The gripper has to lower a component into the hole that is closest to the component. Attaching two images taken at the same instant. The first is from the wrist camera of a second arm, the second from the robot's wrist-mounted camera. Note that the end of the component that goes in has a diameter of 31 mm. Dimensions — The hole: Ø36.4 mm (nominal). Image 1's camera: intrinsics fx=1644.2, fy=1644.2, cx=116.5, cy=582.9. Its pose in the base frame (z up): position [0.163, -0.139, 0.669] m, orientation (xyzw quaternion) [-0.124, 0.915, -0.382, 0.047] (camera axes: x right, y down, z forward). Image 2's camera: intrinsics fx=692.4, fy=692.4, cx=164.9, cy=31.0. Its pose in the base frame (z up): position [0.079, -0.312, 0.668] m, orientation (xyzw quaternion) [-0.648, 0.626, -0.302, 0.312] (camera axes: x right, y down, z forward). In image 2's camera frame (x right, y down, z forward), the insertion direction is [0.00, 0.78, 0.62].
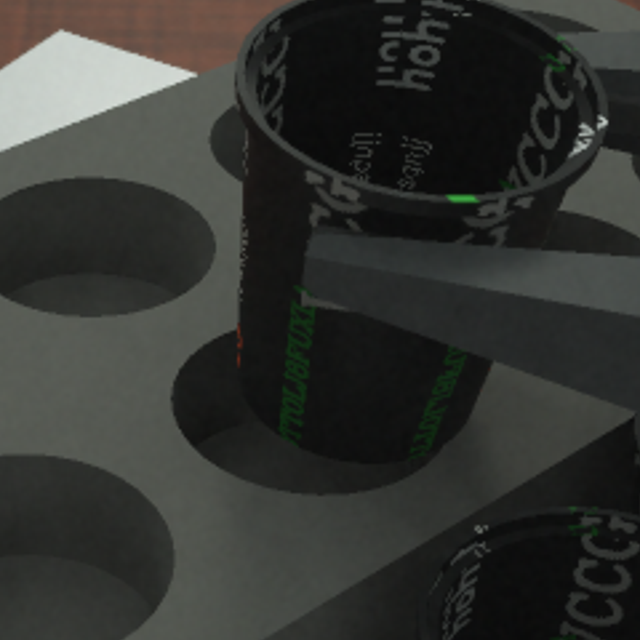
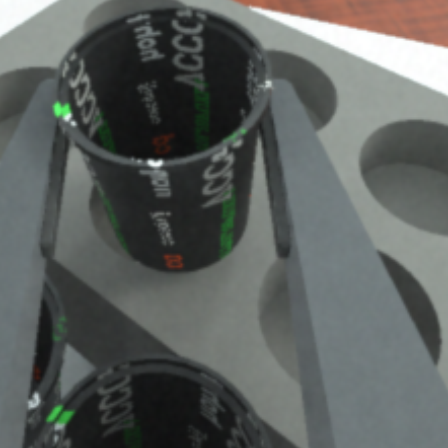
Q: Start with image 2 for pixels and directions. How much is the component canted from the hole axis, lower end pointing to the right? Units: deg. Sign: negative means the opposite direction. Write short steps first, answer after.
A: Lower end at (180, 209)
30 mm back along its center line: (167, 124)
If it were straight, that would be at (182, 116)
The difference has a component of 14.0 px to the left
At about 5.03 px/mm, that's 14.0 / 5.03 = 2.8 mm
Its top leans asin(2.8 / 30) = 5° that way, so its lower end points to the right
Final answer: +5

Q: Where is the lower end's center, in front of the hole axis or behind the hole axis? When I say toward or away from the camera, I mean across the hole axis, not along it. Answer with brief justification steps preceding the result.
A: Image 2: lower end at (180, 209), hole at (166, 199)
Image 1: lower end at (355, 376), hole at (311, 402)
Let g be the gap along the axis, d the offset away from image 2's camera, and s the offset to the right in image 2
s ≈ 3.1 mm
In image 2 it looks -2.3 mm out along the axis: 0.61 g + 0.79 d - 0.01 s = -2.3
In image 1 it looks 5.3 mm across the axis (right is positive): -1.0 d + 0.1 s = 5.3
Solving: g = 2.7 mm, d = -5.0 mm
Final answer: in front

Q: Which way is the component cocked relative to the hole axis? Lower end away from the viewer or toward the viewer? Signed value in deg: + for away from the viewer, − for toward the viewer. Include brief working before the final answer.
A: Lower end at (180, 209)
30 mm back along its center line: (167, 124)
If it were straight, that would be at (182, 116)
The difference has a component of 7.3 px toward the viewer
At about 3.64 px/mm, that's 7.3 / 3.64 = 2.0 mm
Its top leans asin(2.0 / 30) = 4° that way, so its lower end points away from the viewer
Final answer: +4
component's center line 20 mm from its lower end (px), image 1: (382, 255)
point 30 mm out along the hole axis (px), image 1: (334, 200)
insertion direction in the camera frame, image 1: [-0.01, 0.71, 0.70]
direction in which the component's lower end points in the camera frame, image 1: [-0.05, 0.63, 0.77]
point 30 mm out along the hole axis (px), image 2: (166, 108)
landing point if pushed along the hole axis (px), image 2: (179, 217)
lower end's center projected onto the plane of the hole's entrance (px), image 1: (353, 394)

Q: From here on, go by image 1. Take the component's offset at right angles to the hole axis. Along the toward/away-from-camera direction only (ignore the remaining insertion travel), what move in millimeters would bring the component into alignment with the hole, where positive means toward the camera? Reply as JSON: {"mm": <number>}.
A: {"mm": 2.7}
